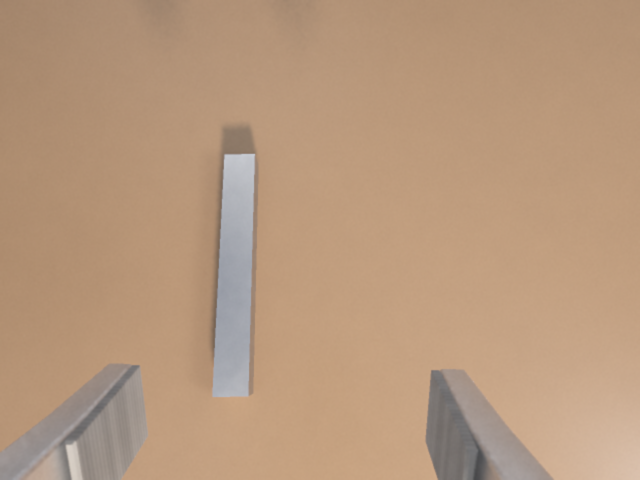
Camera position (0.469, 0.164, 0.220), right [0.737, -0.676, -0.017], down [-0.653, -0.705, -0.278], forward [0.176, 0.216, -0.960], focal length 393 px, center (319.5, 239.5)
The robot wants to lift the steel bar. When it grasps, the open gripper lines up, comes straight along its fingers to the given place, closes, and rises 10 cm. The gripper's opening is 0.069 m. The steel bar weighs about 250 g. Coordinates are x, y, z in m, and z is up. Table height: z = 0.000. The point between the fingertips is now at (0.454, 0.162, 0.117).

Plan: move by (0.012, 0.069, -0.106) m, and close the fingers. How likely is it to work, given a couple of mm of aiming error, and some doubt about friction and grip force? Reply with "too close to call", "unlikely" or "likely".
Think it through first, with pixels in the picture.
Open fingertips: (175, 262) and (301, 263)
Their height above the table: 0.011 m
Way in: clear.
The fingers overlap it by 0.009 m from their tips.
Width at the pads: 0.017 m
Once gripped, the pads press on it head-on.
Weight: about 250 g
Center of mass: (238, 267)
The pads can hold that.
Answer: likely

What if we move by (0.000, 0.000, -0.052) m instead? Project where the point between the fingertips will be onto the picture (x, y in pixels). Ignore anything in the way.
(299, 386)

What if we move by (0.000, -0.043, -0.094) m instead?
(369, 454)

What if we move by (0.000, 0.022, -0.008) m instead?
(236, 337)

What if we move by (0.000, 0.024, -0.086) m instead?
(270, 340)
